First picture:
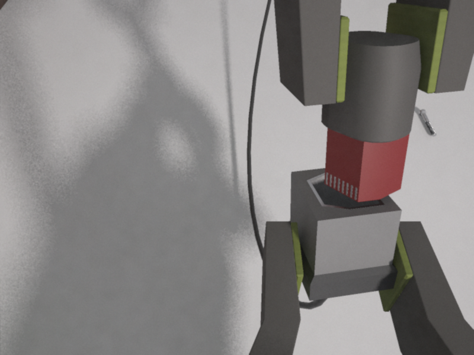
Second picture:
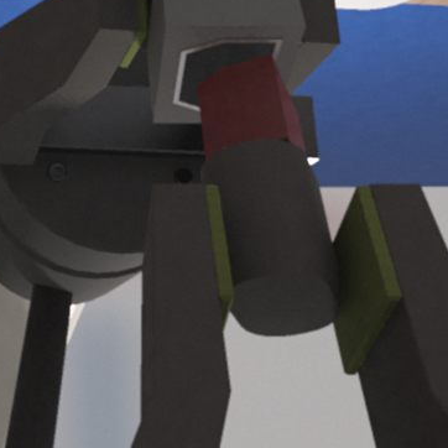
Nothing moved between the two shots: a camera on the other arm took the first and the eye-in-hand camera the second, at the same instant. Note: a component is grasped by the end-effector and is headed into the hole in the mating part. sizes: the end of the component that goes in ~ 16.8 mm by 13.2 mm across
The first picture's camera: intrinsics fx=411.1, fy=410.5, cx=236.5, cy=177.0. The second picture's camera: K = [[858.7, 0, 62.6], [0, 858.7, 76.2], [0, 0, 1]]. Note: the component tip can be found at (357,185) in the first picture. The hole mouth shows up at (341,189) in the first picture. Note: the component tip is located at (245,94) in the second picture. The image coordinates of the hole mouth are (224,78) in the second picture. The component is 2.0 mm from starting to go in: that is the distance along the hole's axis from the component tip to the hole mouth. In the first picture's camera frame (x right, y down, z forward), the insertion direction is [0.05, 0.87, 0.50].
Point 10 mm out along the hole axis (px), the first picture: (344,156)
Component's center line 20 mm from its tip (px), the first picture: (365,114)
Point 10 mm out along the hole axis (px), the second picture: (231,126)
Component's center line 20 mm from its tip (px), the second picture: (263,196)
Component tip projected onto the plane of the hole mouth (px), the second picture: (244,85)
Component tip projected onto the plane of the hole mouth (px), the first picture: (357,191)
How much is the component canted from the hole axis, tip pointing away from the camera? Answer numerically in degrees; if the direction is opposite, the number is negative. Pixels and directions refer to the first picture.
-1
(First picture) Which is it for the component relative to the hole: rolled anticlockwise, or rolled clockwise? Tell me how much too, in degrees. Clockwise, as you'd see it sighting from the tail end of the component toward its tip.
Anticlockwise, 25 degrees
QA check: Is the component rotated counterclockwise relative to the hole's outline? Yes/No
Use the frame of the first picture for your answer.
Yes
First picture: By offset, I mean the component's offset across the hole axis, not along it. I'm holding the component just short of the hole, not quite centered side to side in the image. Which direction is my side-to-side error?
Rightward.
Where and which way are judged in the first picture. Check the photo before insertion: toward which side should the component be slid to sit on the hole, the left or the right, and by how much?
The left, 4.1 mm
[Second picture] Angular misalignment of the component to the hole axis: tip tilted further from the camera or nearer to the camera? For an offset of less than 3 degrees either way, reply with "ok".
ok
